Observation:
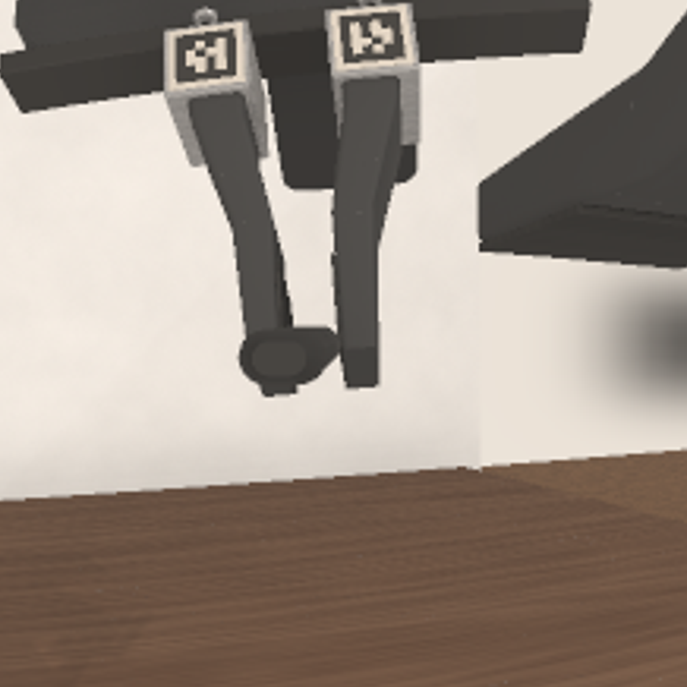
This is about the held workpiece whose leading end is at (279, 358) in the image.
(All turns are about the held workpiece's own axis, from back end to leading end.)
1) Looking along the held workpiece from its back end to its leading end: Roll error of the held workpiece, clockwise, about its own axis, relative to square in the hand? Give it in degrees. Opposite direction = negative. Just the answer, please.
-5
